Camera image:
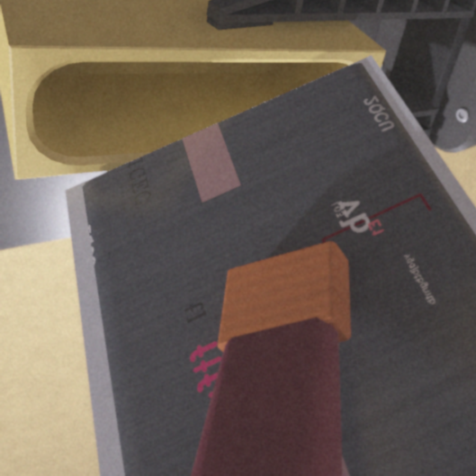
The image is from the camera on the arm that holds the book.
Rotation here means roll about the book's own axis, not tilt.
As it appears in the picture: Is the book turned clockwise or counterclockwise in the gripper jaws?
clockwise
